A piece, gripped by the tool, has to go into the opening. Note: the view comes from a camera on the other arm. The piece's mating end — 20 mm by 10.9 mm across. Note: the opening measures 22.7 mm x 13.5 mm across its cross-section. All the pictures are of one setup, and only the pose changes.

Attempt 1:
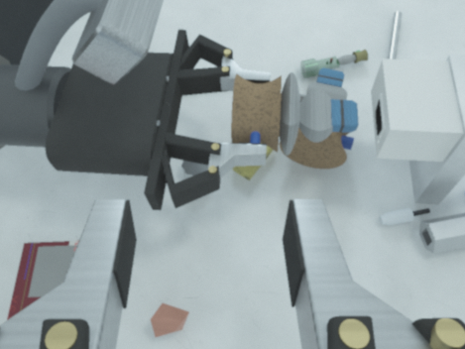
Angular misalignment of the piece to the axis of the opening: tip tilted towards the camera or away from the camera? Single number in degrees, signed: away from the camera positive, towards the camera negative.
0
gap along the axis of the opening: 13.3 mm

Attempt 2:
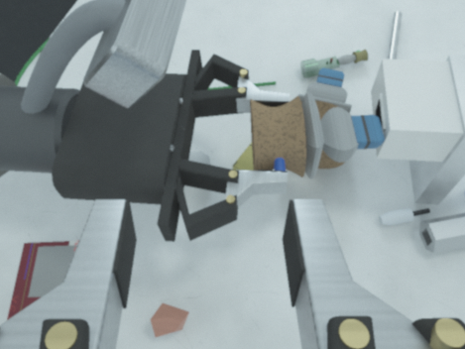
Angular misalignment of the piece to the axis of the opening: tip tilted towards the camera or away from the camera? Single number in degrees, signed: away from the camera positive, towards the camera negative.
+4
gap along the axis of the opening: 1.2 mm

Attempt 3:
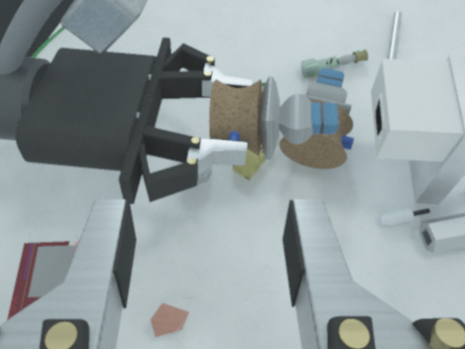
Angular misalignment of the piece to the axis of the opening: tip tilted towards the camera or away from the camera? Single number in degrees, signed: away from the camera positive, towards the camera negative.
-2
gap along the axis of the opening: 25.5 mm
